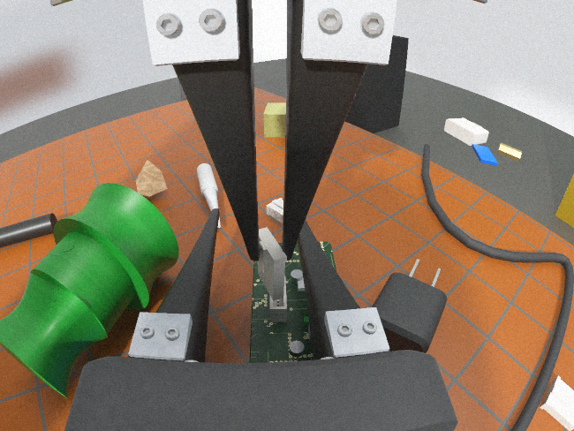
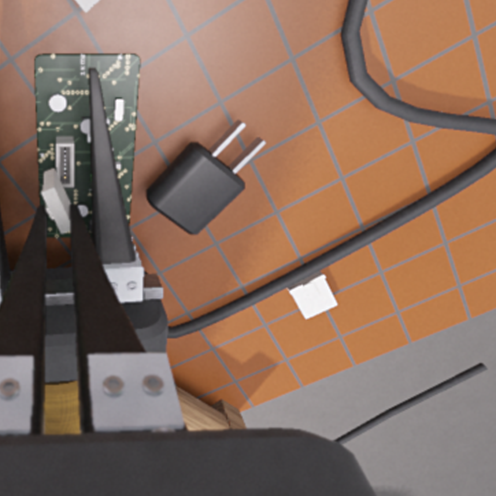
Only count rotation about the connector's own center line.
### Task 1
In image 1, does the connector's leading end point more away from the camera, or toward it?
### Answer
away

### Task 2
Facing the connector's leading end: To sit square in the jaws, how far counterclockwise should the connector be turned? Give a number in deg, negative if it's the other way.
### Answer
22.4

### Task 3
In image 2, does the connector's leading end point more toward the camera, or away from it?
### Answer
away

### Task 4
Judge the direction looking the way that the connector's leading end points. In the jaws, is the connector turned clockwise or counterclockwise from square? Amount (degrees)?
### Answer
counterclockwise, 22.4°
